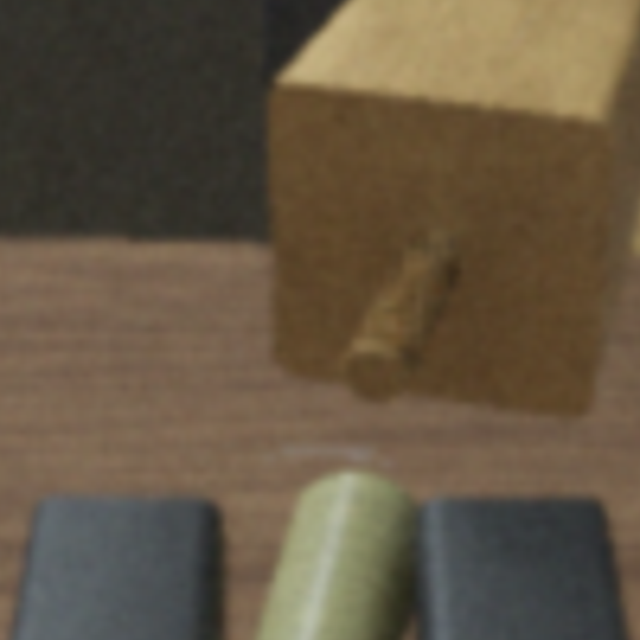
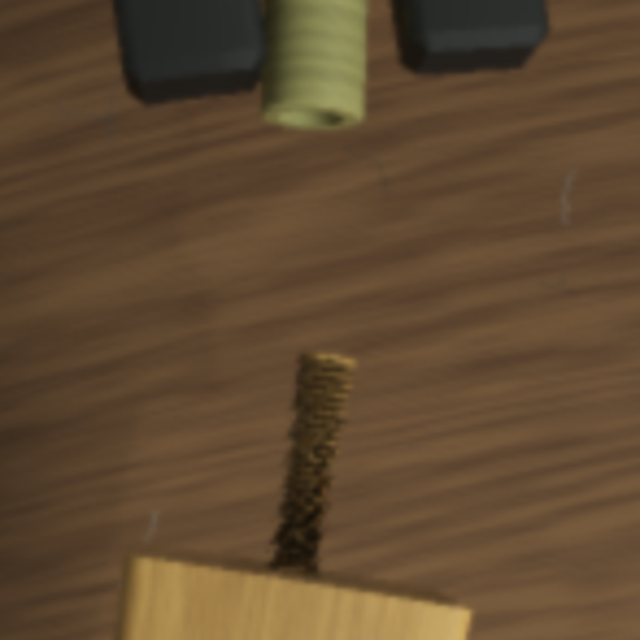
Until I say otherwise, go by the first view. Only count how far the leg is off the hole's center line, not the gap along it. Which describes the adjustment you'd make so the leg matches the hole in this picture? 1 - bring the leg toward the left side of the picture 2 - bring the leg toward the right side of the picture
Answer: 2
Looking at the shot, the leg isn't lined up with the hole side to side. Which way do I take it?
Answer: Right
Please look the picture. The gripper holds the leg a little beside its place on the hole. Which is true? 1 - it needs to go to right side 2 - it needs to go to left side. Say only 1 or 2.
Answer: 1
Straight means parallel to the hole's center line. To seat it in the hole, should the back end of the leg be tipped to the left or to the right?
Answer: left
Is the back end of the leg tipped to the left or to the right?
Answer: right
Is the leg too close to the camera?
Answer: No.
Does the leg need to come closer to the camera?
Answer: Yes.
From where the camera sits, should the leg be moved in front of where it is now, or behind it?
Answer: in front
